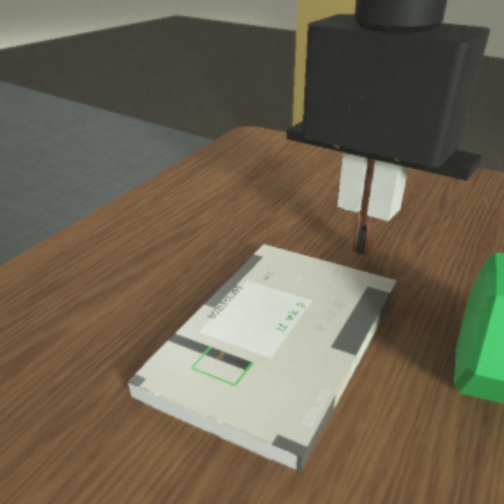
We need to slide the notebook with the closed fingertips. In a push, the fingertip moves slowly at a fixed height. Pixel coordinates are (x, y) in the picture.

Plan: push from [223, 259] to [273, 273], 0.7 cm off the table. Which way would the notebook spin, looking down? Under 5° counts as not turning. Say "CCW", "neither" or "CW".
CW
